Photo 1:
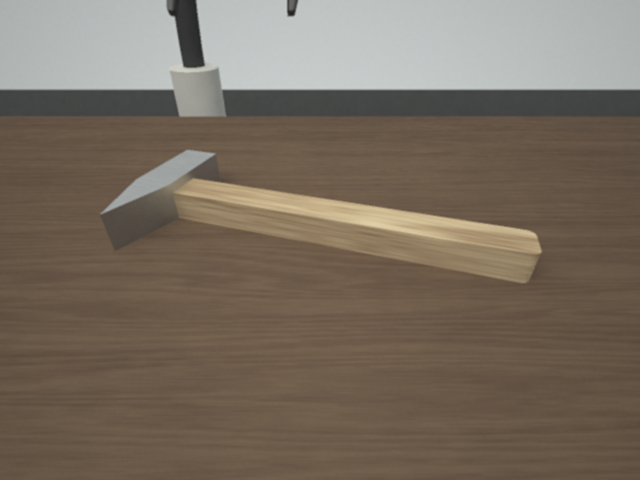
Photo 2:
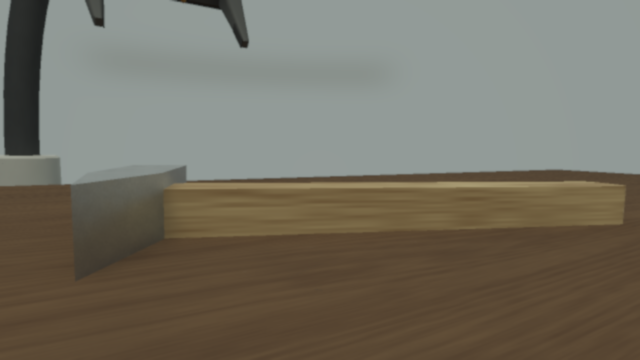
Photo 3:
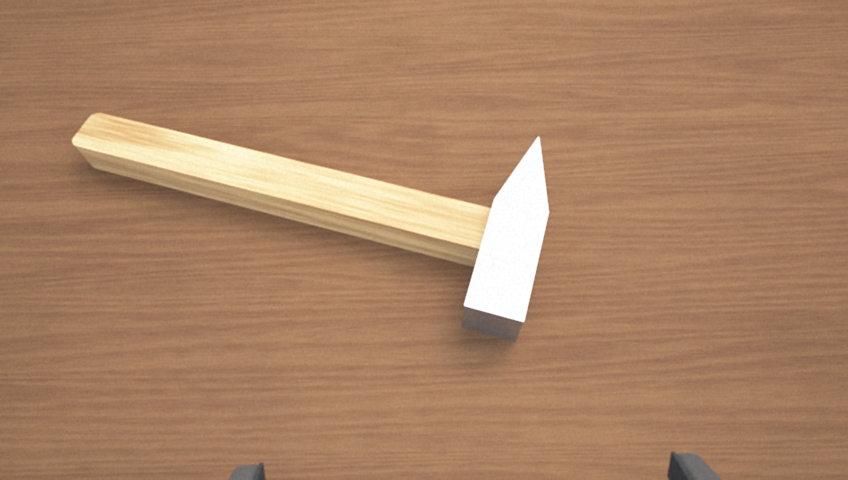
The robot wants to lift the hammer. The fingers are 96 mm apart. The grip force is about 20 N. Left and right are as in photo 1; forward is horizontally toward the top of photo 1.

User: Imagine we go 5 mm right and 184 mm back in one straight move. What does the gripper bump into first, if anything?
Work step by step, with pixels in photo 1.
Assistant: Path of the gripper's tip: (231, 13) to (157, 35)
Height above the table: 121 mm to 121 mm
Nothing is in the way.
Answer: Nothing
